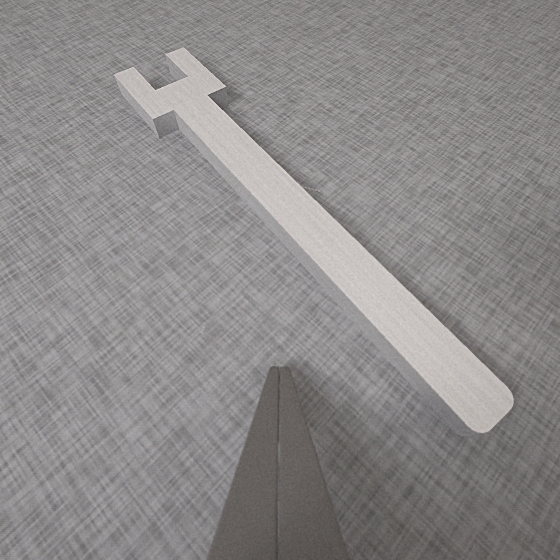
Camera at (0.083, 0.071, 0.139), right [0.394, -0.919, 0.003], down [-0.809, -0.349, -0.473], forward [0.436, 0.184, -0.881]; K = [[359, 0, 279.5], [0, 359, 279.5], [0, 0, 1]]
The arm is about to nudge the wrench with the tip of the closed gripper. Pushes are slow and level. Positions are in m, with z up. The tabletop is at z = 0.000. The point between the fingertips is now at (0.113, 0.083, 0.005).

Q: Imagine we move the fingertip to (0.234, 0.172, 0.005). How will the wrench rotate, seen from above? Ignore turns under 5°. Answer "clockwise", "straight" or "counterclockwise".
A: clockwise
